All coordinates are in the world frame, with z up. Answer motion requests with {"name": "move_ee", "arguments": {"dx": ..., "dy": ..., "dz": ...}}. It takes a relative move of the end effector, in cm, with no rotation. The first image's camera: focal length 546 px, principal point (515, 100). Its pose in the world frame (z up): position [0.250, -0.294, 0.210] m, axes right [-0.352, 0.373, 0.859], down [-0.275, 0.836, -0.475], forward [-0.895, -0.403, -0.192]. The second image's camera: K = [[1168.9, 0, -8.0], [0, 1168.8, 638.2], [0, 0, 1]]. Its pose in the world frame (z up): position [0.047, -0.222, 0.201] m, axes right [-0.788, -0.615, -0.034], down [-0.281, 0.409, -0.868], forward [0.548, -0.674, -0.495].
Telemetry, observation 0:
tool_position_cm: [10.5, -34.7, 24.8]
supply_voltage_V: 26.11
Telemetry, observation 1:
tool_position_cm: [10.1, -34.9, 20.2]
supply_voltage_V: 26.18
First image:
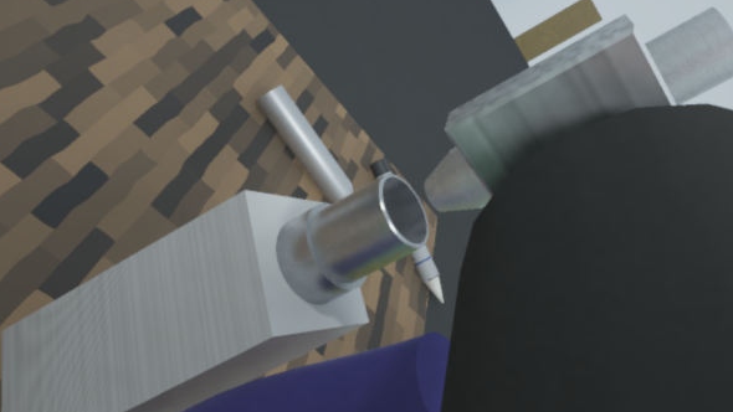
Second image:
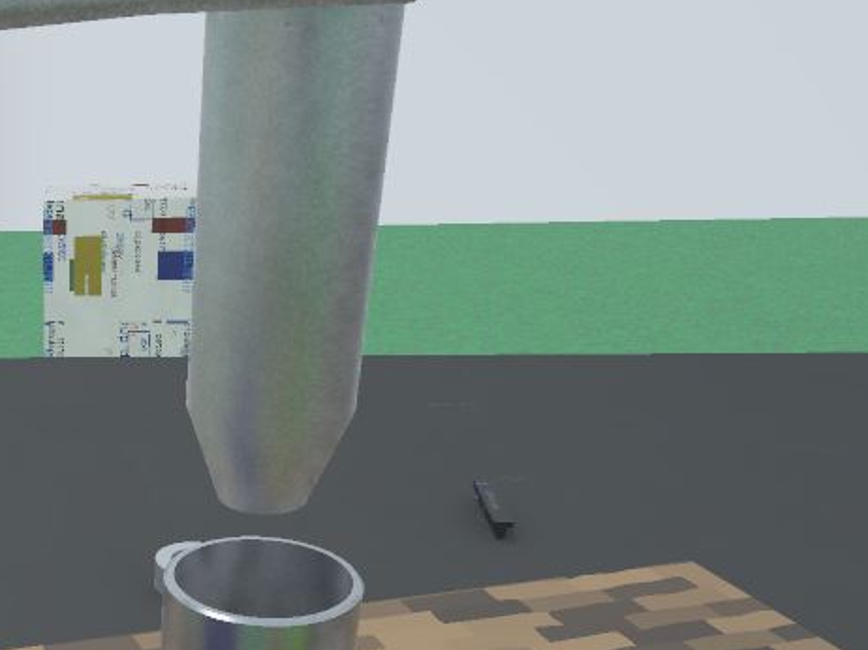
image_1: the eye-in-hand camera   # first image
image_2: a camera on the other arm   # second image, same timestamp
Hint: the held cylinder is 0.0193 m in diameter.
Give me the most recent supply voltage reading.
26.18 V

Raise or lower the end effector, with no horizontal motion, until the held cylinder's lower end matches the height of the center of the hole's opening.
{"name": "move_ee", "arguments": {"dx": 0.0, "dy": 0.0, "dz": -1.1}}
